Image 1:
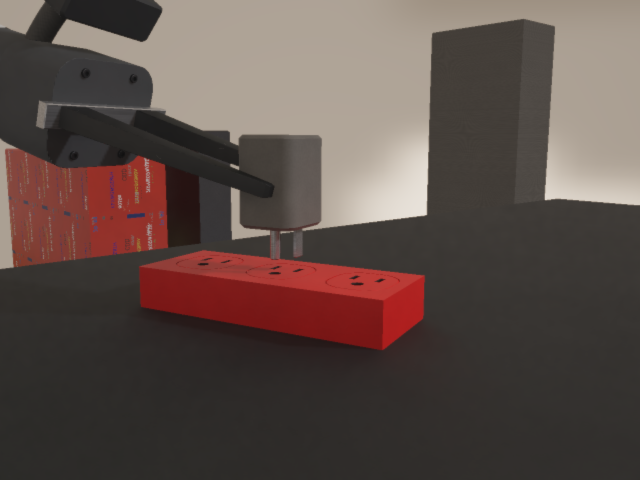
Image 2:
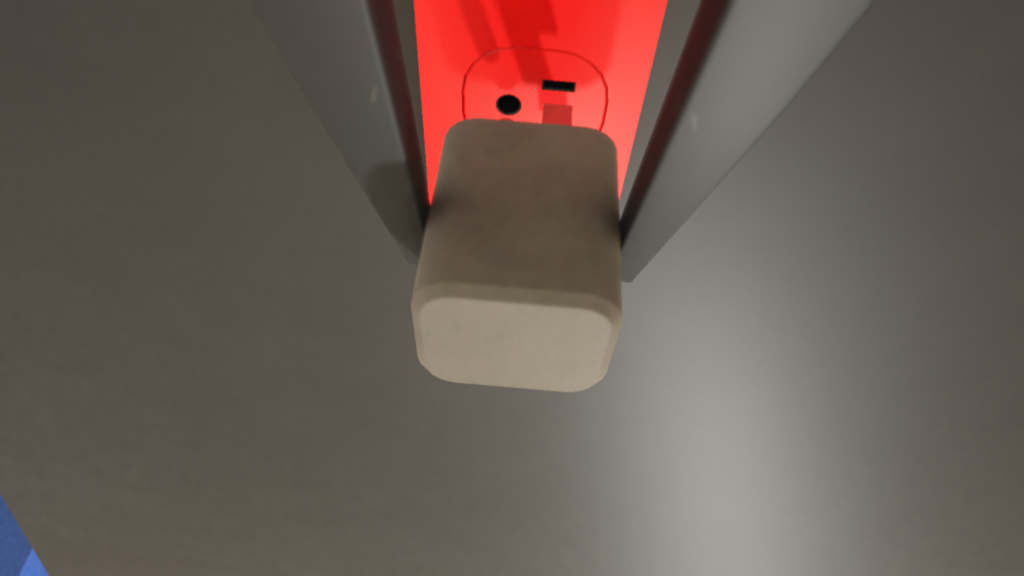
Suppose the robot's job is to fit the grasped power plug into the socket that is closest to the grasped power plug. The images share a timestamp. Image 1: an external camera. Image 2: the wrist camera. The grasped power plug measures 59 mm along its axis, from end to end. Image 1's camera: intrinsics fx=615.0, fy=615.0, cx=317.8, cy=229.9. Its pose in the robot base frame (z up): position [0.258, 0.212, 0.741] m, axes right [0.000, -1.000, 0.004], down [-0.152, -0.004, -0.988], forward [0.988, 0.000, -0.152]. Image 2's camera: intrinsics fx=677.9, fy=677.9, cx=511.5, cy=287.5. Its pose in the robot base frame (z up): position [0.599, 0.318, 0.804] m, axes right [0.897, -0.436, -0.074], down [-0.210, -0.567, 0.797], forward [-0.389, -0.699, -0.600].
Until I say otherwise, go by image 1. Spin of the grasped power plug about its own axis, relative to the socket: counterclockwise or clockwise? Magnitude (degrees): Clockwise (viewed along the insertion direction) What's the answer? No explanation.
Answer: 0 degrees

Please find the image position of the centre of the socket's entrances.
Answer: [281, 270]

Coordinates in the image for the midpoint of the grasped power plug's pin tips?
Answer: [281, 257]

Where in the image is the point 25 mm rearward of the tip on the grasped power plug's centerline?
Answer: [281, 206]

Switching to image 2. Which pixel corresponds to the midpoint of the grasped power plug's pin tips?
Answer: [532, 126]

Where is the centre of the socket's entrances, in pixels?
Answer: [533, 107]

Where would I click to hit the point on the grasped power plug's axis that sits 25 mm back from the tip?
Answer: [525, 207]

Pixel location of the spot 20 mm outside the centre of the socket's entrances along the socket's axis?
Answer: [528, 166]

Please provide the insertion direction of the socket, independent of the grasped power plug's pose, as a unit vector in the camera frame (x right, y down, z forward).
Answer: [0.07, -0.80, 0.60]

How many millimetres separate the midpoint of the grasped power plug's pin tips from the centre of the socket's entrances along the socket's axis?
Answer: 6.8 mm

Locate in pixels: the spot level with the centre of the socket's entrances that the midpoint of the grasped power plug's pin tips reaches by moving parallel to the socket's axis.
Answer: [533, 107]

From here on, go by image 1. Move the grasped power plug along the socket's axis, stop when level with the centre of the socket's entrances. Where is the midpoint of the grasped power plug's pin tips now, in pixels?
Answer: [281, 271]
